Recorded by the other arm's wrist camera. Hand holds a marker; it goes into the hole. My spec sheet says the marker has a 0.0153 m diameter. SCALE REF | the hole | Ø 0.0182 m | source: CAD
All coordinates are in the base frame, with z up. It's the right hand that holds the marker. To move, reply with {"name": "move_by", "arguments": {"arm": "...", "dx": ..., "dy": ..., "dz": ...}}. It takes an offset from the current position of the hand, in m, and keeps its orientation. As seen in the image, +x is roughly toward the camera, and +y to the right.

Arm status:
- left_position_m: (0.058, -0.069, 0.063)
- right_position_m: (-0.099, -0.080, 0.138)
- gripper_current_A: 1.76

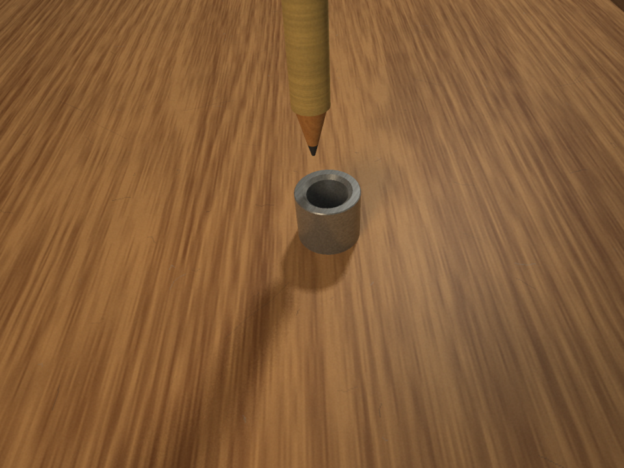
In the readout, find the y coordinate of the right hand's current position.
-0.080 m
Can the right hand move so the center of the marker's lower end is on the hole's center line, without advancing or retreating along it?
{"name": "move_by", "arguments": {"arm": "right", "dx": 0.008, "dy": 0.005, "dz": 0.000}}
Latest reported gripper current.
1.76 A
